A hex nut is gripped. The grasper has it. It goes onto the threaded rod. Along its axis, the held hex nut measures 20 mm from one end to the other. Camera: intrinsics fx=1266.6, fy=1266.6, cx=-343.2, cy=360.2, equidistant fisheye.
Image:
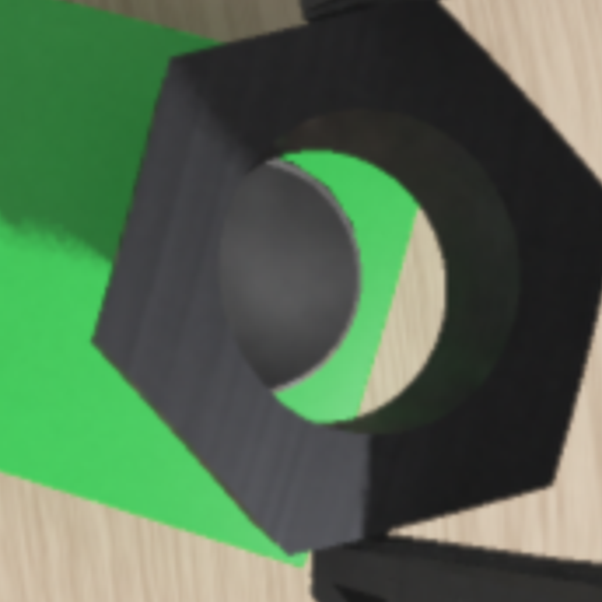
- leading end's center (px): (321, 286)
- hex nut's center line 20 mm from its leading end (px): (372, 270)
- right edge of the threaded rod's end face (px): (356, 284)
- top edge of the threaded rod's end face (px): (250, 161)
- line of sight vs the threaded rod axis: 6°
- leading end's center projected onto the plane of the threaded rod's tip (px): (314, 281)
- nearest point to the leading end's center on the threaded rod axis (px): (250, 281)

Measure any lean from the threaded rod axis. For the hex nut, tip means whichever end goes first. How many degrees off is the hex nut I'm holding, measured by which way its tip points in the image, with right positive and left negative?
-4°

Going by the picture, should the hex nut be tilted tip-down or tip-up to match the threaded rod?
tip-up

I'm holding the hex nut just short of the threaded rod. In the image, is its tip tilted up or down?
Down
